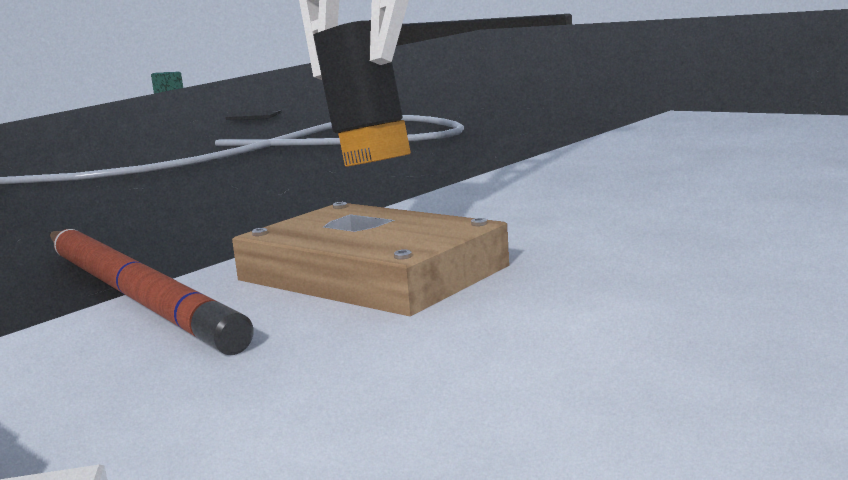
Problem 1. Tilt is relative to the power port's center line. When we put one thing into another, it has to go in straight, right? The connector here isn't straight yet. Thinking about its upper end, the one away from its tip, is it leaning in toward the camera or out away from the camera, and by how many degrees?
Out away from the camera, 9.5 degrees.
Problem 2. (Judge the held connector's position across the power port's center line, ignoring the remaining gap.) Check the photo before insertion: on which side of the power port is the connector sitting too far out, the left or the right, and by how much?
The right, 7.1 mm
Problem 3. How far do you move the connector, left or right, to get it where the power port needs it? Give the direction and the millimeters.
7.1 mm left
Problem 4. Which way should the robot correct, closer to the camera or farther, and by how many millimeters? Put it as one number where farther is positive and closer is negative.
-2.7 mm
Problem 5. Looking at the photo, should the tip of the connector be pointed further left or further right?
It should be pointed further left.
